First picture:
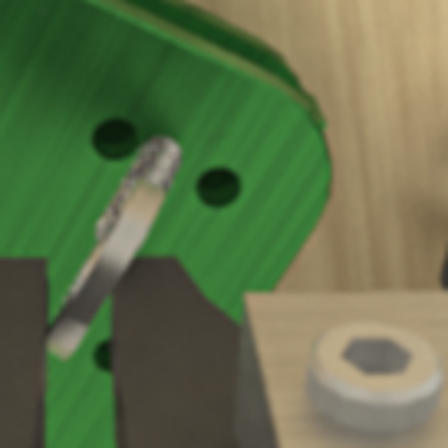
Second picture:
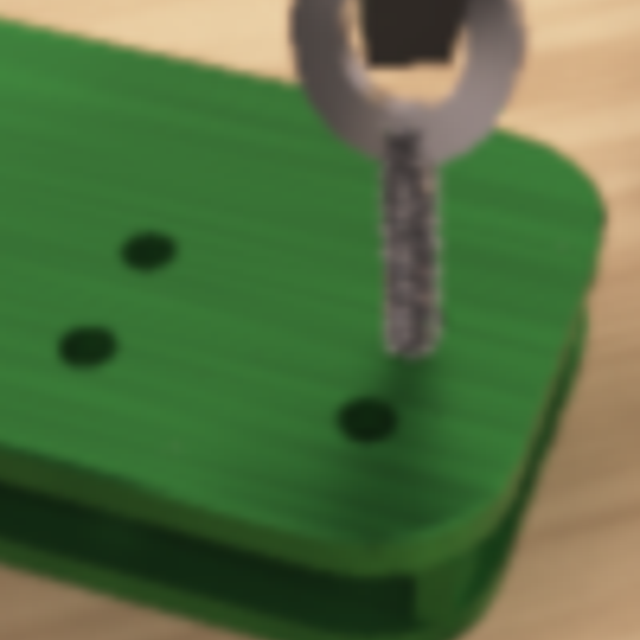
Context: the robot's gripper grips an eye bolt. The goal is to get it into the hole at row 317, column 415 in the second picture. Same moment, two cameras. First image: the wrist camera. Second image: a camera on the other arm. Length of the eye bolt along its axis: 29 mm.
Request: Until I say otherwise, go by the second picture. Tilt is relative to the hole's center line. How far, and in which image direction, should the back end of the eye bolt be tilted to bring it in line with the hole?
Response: 3° to the right
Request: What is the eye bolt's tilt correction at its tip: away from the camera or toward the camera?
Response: The tip needs 16° away from the camera.
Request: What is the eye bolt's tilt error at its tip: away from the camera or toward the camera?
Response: The tip is off by 16° toward the camera.
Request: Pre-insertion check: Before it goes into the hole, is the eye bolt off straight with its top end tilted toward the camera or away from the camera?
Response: Its top end is tilted 16° away from the camera.
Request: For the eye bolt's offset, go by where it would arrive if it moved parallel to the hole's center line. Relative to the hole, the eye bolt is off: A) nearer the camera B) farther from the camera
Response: A
